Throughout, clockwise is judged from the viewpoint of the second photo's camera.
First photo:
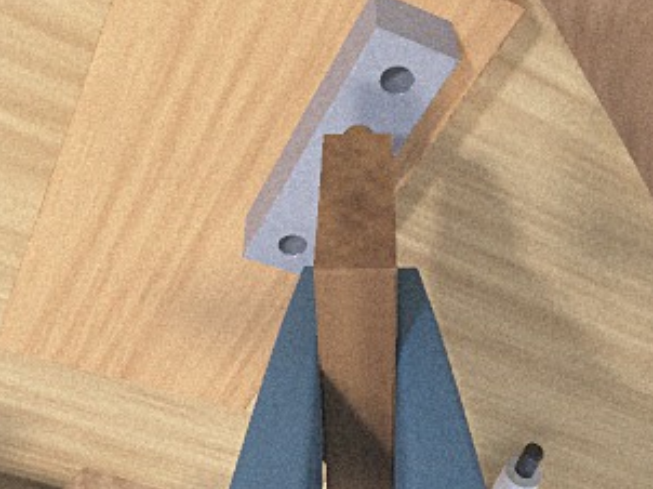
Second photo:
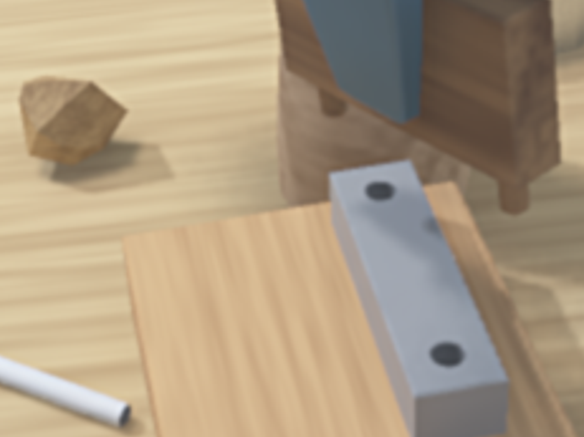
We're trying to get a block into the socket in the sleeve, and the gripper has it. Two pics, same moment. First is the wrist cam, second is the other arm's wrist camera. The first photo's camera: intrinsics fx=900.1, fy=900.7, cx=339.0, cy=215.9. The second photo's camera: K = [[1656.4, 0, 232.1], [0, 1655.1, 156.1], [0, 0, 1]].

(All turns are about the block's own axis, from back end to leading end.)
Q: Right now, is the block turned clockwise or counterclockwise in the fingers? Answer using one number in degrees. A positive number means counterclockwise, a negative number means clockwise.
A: +1
